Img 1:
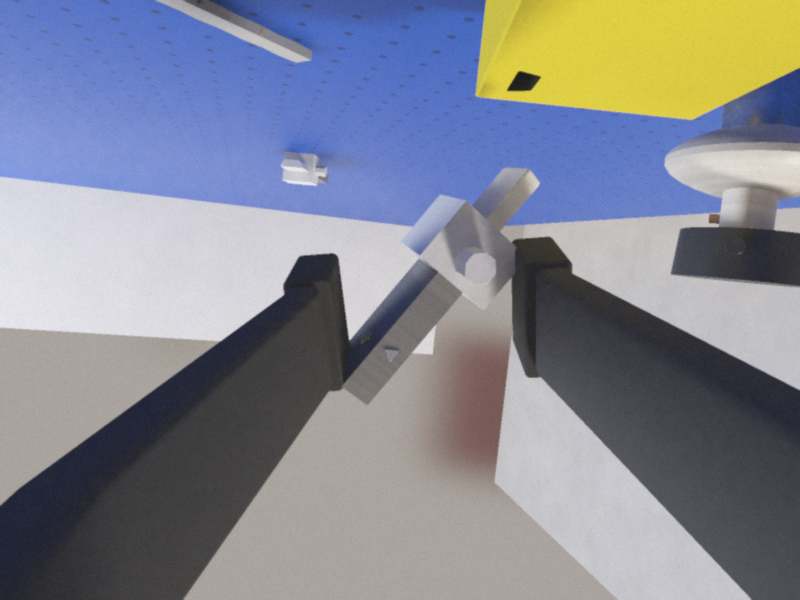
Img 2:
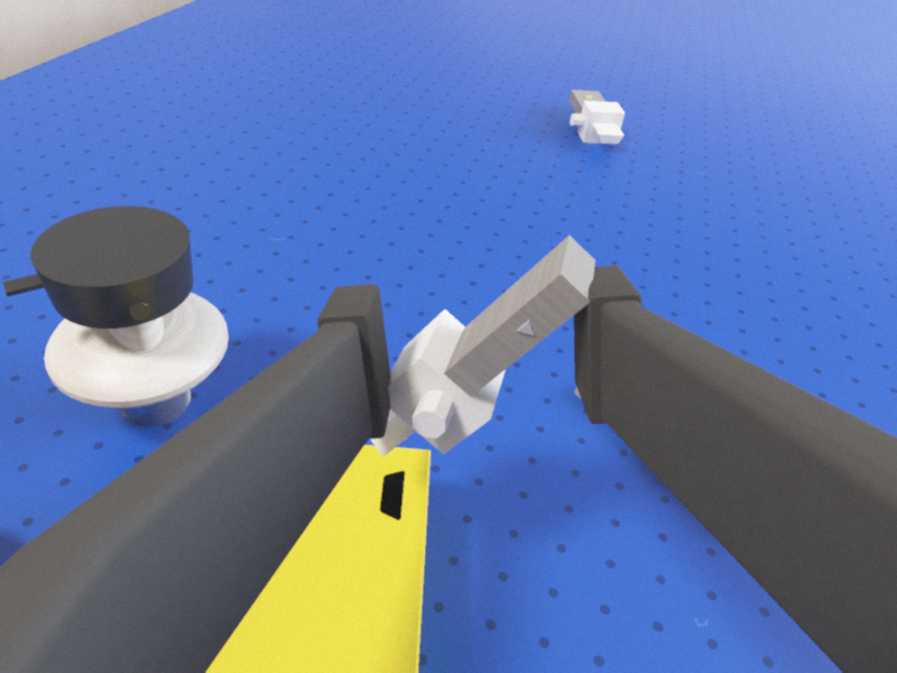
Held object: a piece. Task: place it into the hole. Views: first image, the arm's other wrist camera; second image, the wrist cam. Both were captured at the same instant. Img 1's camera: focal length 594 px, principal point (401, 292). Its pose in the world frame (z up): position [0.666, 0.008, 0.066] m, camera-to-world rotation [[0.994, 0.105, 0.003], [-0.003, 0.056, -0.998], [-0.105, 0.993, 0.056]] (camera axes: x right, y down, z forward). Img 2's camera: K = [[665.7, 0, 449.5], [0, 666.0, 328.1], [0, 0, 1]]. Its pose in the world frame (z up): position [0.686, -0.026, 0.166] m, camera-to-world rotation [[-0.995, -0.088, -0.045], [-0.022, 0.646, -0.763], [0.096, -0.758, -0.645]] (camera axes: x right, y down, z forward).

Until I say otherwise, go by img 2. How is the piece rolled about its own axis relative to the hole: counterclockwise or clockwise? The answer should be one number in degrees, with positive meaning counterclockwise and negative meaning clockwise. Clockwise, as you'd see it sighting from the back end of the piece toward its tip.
-16
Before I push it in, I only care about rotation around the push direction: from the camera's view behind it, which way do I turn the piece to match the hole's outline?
Counterclockwise
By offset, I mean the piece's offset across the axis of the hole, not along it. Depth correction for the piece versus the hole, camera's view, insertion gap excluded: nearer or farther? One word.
nearer
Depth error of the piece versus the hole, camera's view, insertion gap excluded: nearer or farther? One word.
farther
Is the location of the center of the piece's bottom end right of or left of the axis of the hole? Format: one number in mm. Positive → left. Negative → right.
2.8
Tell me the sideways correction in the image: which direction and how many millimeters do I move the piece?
Right, 2.8 mm
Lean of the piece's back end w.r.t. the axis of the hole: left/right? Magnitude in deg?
right, 34°
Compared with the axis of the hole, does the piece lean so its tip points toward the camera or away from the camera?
away
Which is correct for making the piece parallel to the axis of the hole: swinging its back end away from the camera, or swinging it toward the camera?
away
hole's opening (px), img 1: (524, 82)
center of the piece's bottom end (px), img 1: (523, 175)
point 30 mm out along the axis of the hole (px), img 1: (508, 216)
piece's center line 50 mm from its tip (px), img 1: (385, 338)
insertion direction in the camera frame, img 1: [0.10, -0.99, -0.06]
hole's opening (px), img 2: (392, 493)
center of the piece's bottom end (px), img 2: (384, 430)
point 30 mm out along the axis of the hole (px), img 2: (397, 414)
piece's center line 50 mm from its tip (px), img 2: (530, 307)
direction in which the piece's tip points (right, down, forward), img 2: [-0.64, 0.57, 0.52]
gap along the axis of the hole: 19.9 mm
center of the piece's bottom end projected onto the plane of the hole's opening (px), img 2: (382, 481)
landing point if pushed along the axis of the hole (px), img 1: (533, 88)
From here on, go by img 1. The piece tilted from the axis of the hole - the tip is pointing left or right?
right
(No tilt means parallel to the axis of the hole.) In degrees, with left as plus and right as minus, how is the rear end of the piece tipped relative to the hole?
+33°
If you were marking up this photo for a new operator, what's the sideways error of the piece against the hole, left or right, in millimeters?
Right, 2.3 mm
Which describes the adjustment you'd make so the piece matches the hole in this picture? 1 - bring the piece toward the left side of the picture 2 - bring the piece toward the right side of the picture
1
